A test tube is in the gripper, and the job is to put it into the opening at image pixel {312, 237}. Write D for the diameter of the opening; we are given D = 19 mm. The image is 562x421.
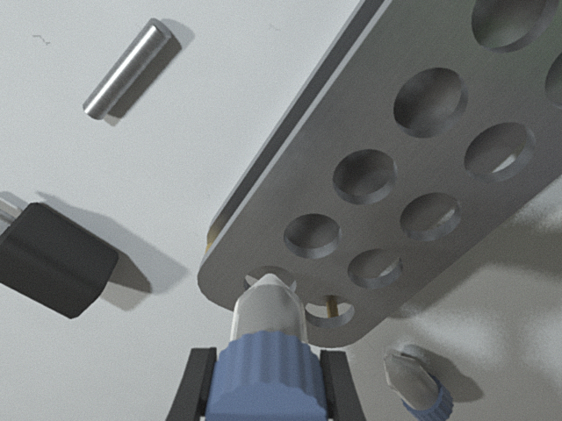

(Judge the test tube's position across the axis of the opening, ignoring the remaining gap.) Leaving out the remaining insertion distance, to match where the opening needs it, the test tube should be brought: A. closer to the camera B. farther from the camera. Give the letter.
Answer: A
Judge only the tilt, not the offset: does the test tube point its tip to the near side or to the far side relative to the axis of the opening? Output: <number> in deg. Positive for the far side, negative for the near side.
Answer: 13
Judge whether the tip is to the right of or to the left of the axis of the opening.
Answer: left
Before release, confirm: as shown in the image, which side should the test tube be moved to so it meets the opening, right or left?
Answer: Right
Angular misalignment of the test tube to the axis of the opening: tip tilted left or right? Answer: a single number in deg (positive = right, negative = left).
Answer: -1
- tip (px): (270, 280)
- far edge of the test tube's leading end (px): (270, 286)
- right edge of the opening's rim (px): (341, 236)
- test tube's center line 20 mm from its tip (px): (269, 322)
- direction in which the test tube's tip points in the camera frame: [0.00, -0.40, 0.91]
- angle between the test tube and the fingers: 0 deg
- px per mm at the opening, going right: 3.1
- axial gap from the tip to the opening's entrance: 0.0170 m
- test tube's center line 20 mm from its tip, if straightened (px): (268, 335)
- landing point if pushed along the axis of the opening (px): (271, 243)
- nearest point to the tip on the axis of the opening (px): (315, 273)
